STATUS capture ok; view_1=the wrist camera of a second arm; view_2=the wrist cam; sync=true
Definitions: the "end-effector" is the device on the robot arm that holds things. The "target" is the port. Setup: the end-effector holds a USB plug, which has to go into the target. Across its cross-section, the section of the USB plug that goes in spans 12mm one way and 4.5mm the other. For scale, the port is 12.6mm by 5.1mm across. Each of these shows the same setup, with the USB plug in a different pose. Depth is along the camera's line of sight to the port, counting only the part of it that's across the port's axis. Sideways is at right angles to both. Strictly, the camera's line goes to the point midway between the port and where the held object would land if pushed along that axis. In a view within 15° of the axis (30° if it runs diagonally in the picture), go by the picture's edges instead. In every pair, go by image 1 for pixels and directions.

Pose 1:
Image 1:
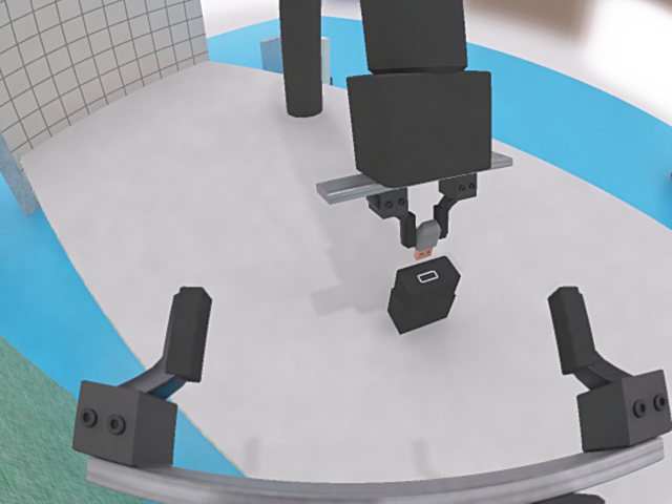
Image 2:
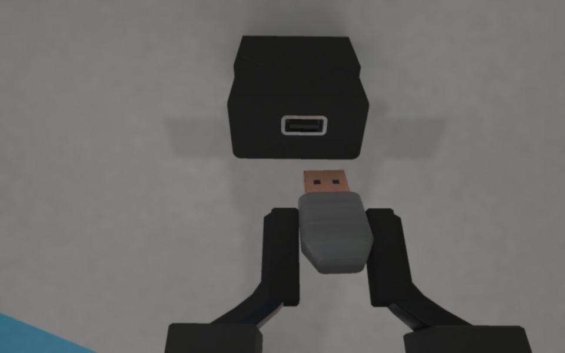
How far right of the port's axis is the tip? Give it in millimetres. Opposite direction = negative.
-7.7
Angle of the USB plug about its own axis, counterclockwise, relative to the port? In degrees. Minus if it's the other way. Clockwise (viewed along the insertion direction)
0
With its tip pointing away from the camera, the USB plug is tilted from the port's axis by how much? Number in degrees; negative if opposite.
3
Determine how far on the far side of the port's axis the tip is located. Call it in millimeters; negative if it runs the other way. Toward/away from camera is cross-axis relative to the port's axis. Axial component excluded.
0.8
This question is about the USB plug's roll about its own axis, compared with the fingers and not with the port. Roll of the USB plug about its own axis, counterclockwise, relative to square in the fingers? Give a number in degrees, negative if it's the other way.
0
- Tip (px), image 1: (422, 256)
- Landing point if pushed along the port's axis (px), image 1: (418, 273)

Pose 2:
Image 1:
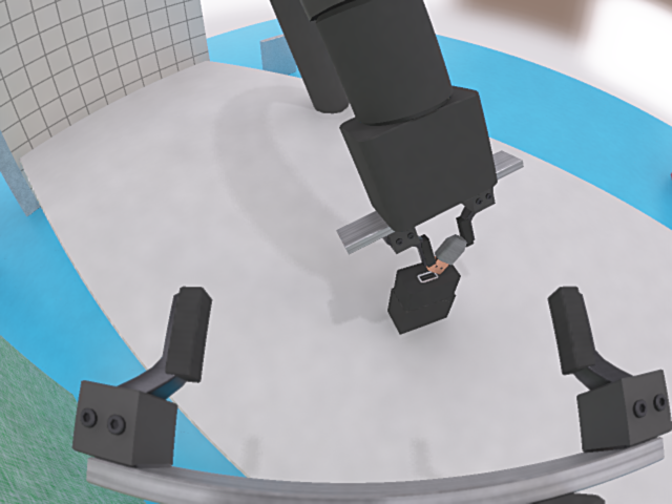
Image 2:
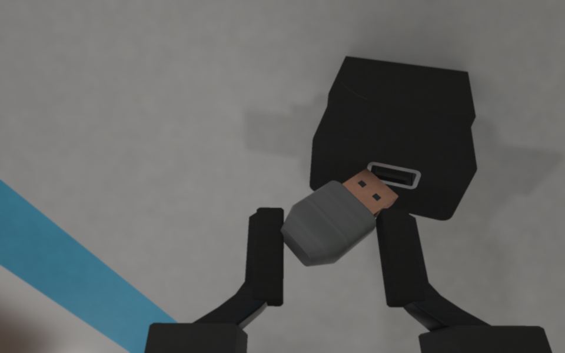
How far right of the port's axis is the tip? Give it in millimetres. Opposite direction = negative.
2.5
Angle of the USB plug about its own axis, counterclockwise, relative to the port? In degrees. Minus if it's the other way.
-12
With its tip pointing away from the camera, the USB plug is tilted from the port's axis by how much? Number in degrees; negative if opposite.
-22
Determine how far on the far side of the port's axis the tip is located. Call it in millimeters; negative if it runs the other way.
1.9
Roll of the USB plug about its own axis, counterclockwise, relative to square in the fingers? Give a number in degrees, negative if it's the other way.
-12
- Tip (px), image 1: (433, 270)
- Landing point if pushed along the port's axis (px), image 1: (431, 275)

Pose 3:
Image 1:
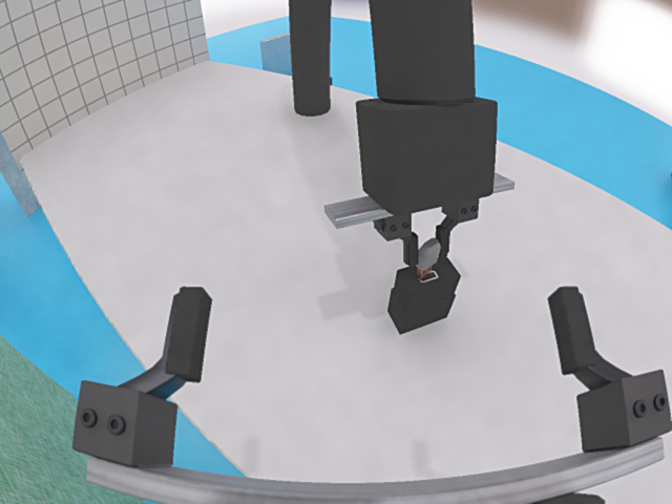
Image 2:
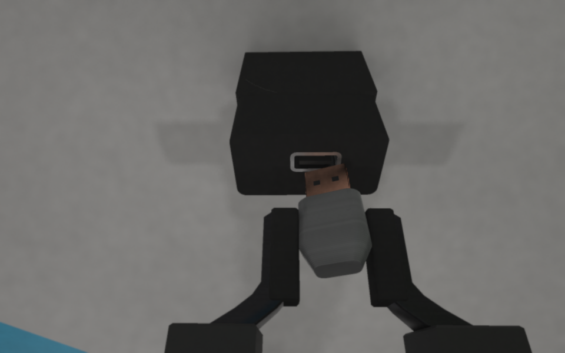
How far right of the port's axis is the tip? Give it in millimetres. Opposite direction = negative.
-3.8
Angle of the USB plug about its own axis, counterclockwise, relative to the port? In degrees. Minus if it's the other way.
17
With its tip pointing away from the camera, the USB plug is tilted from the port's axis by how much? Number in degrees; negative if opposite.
0
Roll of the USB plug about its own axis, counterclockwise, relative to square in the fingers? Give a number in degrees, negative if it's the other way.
18
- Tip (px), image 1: (423, 273)
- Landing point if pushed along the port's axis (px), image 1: (422, 275)
